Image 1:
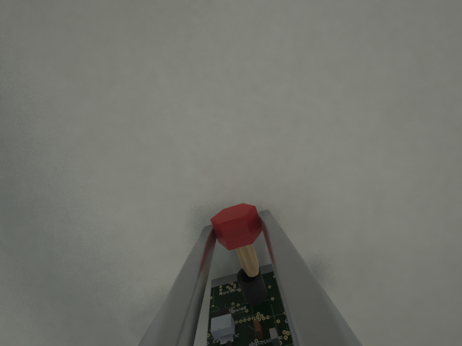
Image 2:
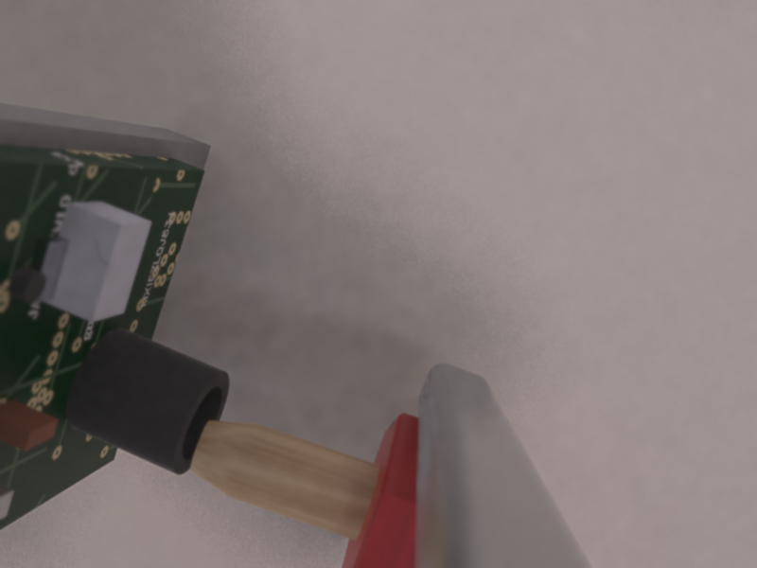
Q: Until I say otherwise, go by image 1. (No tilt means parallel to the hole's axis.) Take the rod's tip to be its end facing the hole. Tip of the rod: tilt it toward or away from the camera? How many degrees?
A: Away, 10.0°
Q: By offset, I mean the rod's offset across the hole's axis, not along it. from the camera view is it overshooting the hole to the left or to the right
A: to the right
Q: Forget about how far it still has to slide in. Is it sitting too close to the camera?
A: Yes
